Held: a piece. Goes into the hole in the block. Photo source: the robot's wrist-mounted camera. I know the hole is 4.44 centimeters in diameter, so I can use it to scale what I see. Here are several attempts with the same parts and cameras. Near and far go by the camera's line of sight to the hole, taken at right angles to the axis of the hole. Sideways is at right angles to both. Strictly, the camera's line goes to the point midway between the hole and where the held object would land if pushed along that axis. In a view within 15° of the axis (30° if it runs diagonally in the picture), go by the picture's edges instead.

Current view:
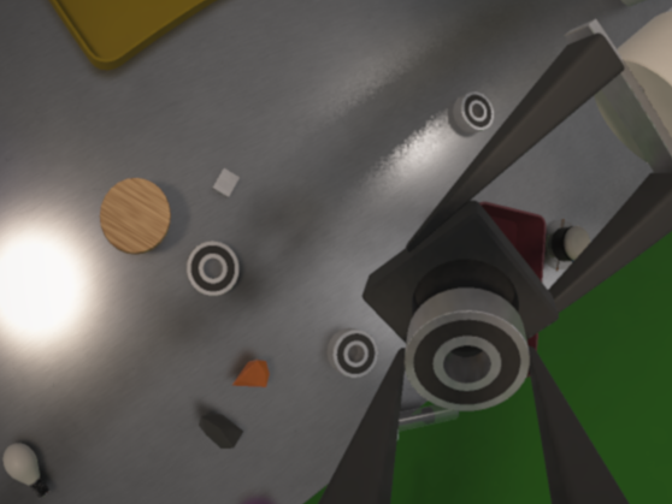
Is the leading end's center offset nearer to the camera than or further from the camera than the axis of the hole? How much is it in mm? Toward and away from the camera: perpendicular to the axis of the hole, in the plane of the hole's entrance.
0.0 mm
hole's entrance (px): (465, 307)

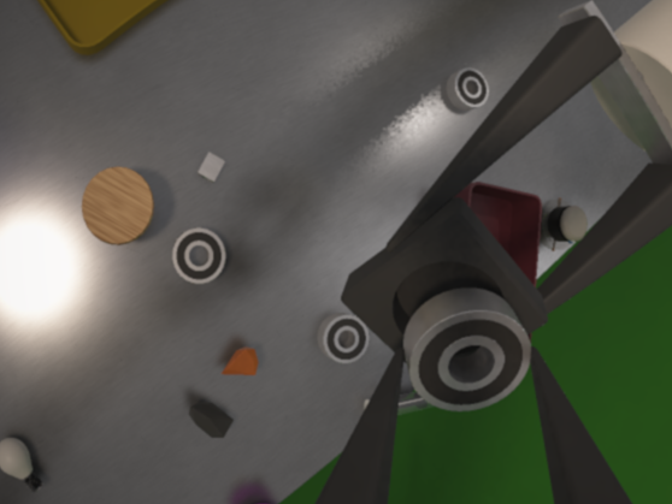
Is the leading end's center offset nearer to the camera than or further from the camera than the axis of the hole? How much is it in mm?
further, 3.3 mm
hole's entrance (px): (448, 311)

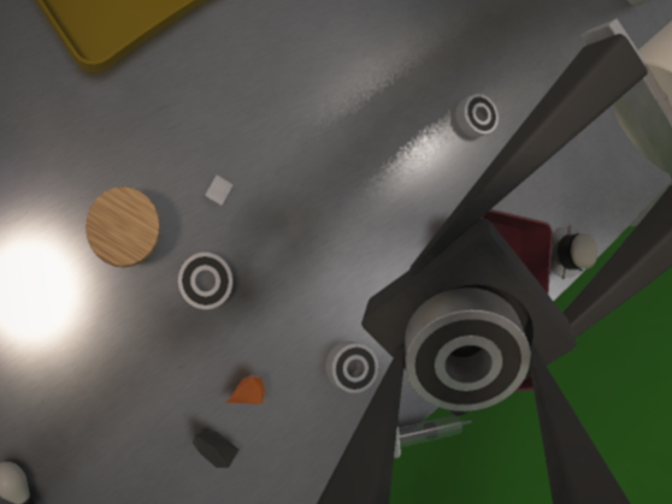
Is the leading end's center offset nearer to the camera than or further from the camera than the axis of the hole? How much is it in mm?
nearer, 0.4 mm
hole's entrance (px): (474, 336)

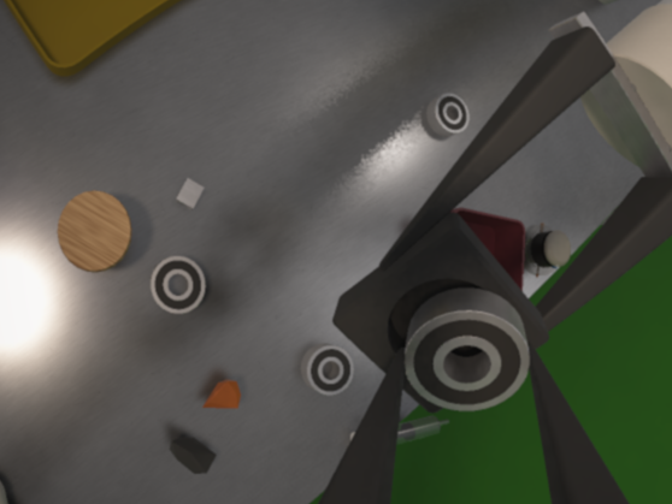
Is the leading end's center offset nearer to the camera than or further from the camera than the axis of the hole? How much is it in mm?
further, 2.7 mm
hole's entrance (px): (446, 331)

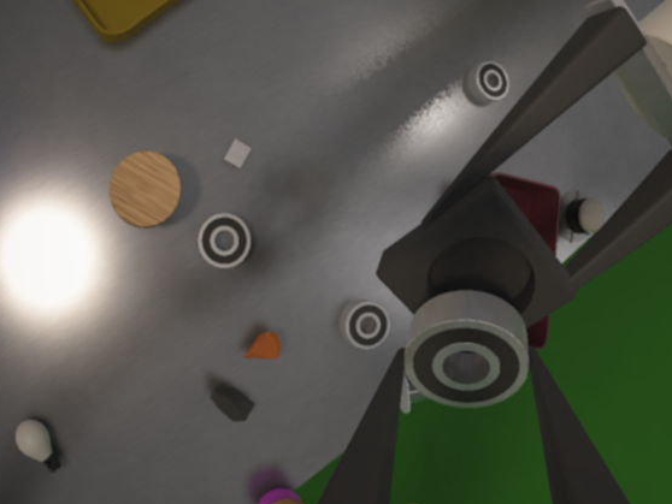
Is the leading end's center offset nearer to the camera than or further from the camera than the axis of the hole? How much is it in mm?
further, 7.1 mm
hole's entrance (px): (480, 286)

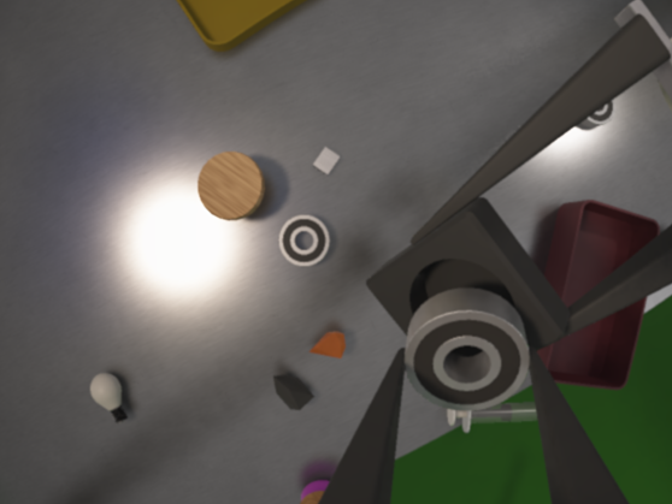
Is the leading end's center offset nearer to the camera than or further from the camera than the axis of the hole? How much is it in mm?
further, 1.5 mm
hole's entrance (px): (461, 310)

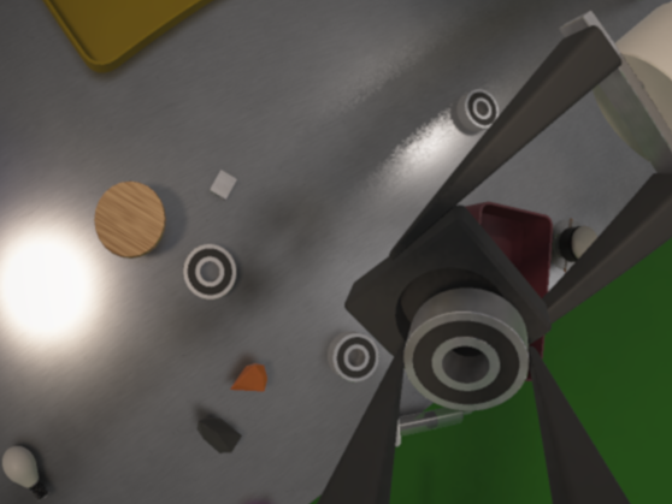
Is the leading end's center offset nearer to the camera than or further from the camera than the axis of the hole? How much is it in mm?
further, 1.2 mm
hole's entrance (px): (451, 318)

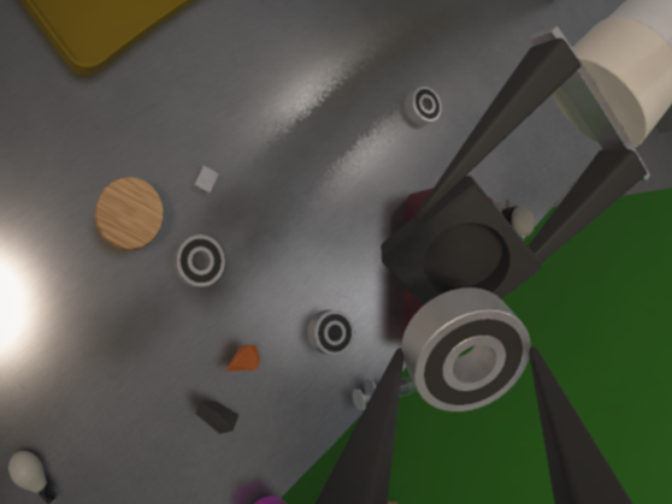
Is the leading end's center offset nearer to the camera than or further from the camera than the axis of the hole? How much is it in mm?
nearer, 9.2 mm
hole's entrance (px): (467, 263)
